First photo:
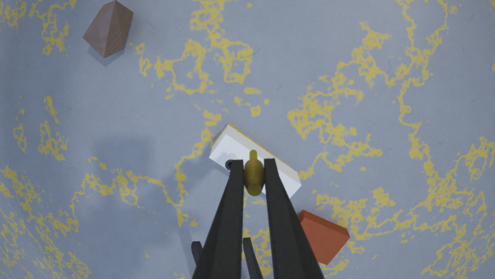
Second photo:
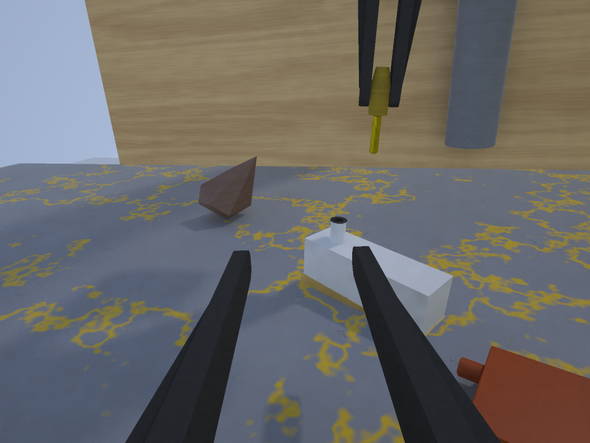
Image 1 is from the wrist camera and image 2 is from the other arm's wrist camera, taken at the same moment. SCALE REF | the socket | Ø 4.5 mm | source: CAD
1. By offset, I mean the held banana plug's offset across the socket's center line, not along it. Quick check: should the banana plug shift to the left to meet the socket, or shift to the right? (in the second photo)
It should shift to the left.

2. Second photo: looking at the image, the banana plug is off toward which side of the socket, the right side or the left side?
the right side

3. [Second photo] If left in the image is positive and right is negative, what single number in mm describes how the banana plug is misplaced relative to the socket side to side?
-13.5 mm

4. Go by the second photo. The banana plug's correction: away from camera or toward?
Toward the camera.

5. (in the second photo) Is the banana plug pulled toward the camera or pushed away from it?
pushed
